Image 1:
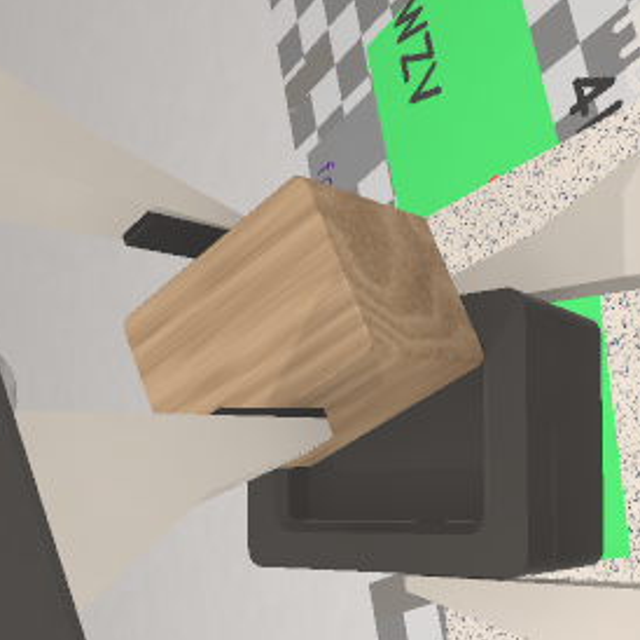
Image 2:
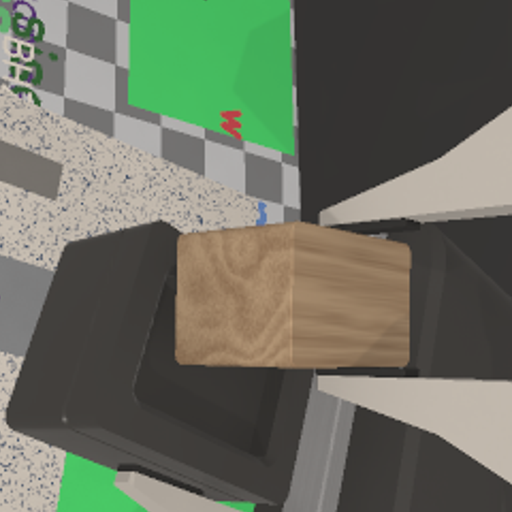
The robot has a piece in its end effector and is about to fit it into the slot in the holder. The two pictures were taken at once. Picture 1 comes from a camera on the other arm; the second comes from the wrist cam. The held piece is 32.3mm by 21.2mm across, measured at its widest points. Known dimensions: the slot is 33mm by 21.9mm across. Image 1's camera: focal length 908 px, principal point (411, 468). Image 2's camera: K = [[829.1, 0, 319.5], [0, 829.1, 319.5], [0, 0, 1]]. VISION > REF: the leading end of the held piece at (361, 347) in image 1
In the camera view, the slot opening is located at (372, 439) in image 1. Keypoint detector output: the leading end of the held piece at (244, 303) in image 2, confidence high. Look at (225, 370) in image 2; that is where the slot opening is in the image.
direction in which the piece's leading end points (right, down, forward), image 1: [0.55, -0.05, 0.84]
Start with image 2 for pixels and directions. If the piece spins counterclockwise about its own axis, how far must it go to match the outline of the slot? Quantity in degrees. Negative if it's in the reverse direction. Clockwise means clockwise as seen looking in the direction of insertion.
-23
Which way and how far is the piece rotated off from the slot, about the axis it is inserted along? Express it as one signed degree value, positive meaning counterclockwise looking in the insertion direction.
+23°
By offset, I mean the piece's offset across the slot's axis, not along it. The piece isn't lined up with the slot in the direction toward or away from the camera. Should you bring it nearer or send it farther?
Nearer
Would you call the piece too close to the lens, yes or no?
No
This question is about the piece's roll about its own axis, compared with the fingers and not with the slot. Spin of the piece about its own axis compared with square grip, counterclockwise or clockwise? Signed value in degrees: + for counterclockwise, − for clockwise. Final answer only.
0
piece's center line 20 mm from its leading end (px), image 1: (259, 336)
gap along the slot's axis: 1.3 mm
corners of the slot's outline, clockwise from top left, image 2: (174, 269), (295, 350), (271, 461), (137, 396)
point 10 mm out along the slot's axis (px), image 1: (323, 435)
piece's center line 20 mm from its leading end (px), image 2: (335, 300)
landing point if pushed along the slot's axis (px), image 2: (238, 304)
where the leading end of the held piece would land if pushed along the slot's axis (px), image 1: (367, 348)
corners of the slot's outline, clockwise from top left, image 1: (280, 369), (477, 345), (479, 522), (281, 521)
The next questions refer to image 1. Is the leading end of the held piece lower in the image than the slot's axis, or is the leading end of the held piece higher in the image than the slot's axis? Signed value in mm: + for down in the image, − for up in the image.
-12.0
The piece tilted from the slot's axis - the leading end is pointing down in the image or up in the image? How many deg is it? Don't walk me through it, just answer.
up, 4°
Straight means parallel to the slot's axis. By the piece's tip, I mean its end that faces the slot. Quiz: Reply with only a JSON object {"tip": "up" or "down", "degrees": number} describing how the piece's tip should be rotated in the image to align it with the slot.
{"tip": "down", "degrees": 4}
